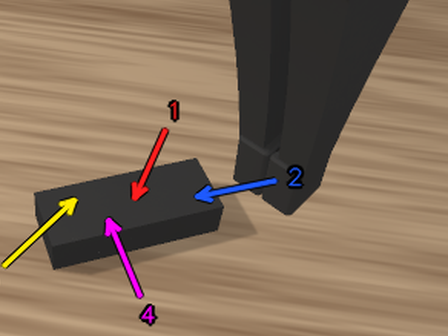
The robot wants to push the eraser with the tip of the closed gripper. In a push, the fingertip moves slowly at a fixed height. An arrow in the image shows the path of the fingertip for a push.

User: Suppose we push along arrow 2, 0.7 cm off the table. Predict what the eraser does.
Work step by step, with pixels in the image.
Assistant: The push goes from (274, 180) to (197, 196).
In the image, it goes mostly left.
The center of mass is at (127, 211).
The push's line passes through the center of mass.
Pushing left, through the center of mass, slides it with almost no turn.
Answer: It slides along with almost no turn.
